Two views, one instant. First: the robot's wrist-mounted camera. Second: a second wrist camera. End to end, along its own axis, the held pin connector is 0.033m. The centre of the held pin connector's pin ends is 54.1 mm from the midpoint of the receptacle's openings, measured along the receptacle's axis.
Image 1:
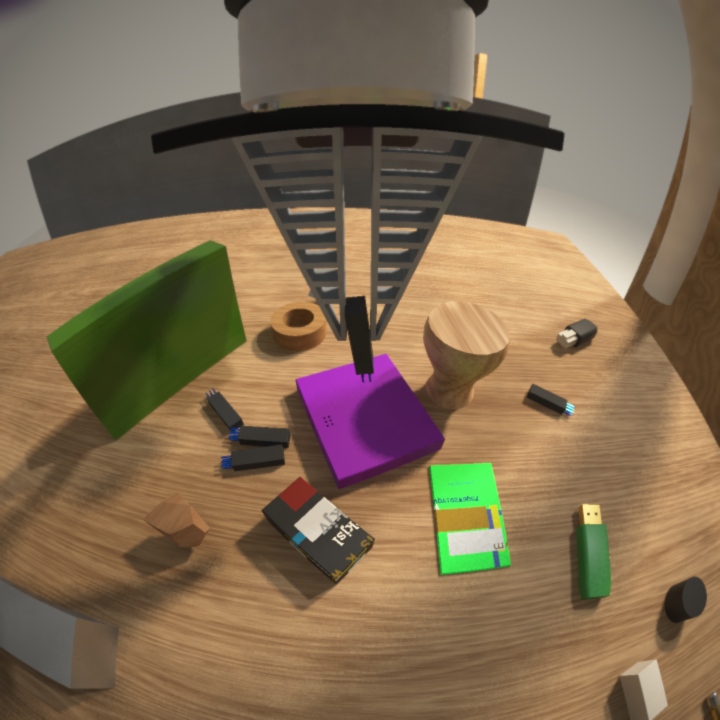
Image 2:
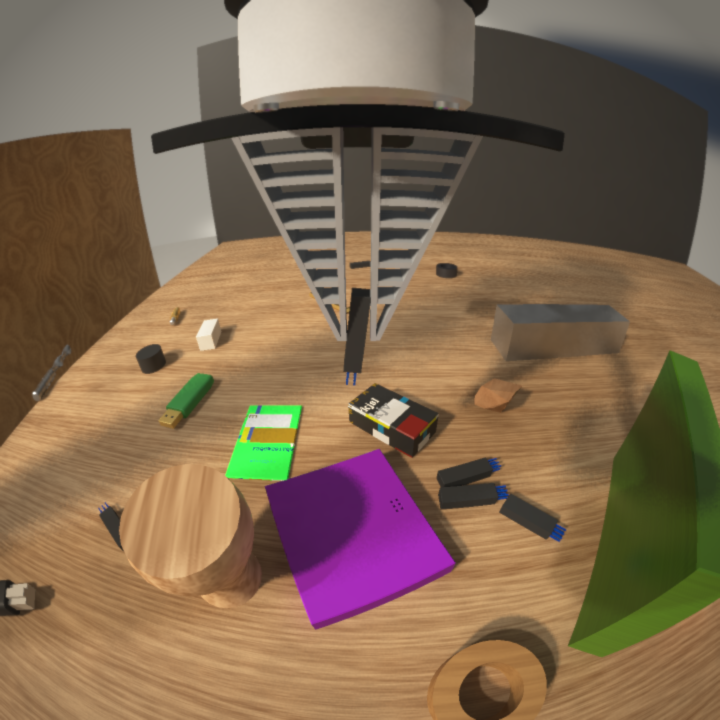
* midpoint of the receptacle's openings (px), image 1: [328, 421]
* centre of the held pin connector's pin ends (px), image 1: [366, 375]
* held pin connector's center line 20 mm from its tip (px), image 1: [360, 336]
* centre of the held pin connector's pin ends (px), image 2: [350, 380]
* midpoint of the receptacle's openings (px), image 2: [397, 504]
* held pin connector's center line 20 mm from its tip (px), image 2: [356, 329]
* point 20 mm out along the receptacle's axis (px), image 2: [399, 477]
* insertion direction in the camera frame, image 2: [0.04, 0.83, 0.56]
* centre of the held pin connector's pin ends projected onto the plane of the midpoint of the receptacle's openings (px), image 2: [356, 473]
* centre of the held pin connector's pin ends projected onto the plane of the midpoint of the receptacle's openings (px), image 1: [361, 451]
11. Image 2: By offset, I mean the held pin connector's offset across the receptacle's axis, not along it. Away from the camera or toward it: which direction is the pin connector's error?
Away from the camera.
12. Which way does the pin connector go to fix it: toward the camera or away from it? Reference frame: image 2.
Toward the camera, 17.5 mm.
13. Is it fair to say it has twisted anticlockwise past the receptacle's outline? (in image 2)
No
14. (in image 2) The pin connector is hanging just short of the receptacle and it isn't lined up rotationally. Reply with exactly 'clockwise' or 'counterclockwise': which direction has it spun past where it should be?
clockwise
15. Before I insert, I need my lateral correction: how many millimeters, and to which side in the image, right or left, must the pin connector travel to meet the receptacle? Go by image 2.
17.8 mm, right
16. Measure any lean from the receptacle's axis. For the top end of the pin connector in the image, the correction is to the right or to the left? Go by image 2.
left
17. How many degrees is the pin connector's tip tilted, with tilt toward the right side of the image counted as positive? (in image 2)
-8.4°
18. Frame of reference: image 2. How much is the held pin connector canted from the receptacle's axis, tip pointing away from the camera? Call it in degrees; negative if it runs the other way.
-4.2
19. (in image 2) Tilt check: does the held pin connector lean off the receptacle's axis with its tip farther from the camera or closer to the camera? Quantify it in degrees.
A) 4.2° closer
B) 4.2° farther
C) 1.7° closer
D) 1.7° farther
A
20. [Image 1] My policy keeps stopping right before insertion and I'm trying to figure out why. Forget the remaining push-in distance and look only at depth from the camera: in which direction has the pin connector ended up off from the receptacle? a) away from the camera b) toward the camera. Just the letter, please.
b
